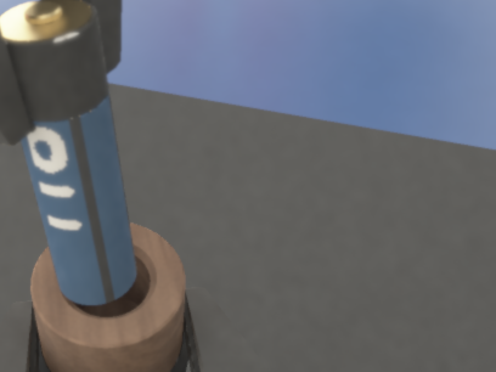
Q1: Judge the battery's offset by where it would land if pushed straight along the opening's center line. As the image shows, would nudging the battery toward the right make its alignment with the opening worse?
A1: No
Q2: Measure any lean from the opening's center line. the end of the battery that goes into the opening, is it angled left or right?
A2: right
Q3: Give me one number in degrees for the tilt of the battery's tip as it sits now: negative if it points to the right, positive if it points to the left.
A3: -5°
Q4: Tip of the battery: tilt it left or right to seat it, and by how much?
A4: Left by 5°
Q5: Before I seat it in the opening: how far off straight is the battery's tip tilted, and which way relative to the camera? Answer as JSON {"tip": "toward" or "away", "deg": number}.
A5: {"tip": "toward", "deg": 5}
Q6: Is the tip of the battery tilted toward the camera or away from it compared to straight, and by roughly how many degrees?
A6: Toward the camera, 5°
